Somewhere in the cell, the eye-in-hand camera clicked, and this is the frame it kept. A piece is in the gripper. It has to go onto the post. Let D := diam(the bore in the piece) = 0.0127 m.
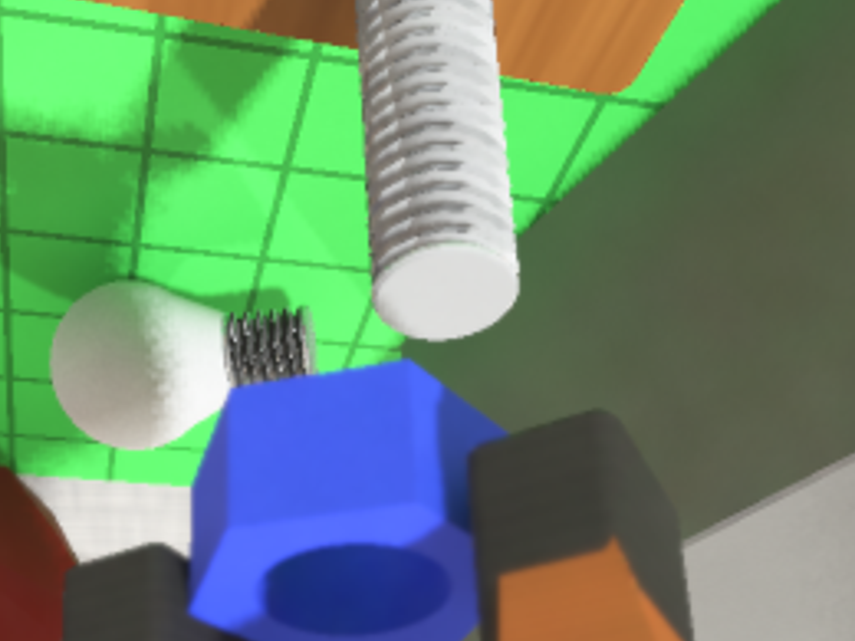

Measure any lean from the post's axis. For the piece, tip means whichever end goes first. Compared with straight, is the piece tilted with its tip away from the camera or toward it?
It's tilted with its tip away from the camera.
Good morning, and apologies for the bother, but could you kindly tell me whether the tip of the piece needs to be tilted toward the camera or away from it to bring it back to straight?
Toward
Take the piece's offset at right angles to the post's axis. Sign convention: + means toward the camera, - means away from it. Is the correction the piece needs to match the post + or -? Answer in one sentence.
The correction is -.
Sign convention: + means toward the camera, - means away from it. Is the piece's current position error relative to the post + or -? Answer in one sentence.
The error is +.
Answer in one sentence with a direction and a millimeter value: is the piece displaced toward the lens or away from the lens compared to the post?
It is displaced 9.9 mm toward the lens.
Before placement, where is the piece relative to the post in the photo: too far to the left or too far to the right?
It's too far to the left.
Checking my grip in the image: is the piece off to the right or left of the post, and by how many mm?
Left, 7.7 mm
